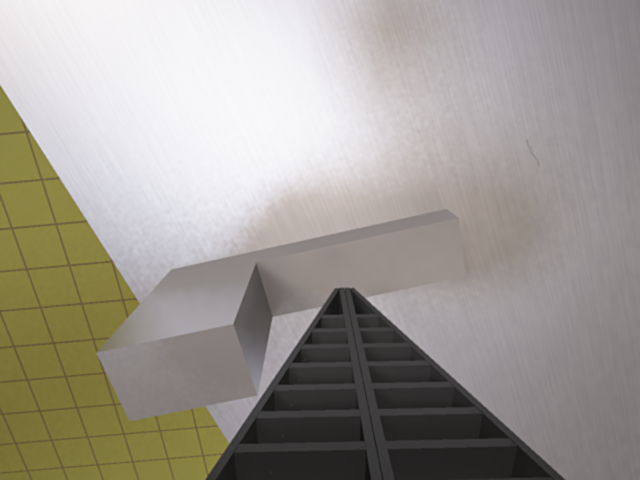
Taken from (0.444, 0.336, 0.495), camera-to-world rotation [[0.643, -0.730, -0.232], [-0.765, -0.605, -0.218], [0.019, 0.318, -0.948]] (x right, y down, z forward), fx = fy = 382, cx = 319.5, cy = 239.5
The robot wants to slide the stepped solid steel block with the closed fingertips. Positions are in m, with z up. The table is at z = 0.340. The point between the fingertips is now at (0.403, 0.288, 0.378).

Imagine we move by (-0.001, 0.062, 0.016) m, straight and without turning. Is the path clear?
Yes.

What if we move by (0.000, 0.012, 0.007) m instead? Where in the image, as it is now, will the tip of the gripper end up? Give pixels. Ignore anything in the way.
(316, 290)

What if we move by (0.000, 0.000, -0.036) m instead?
(337, 262)
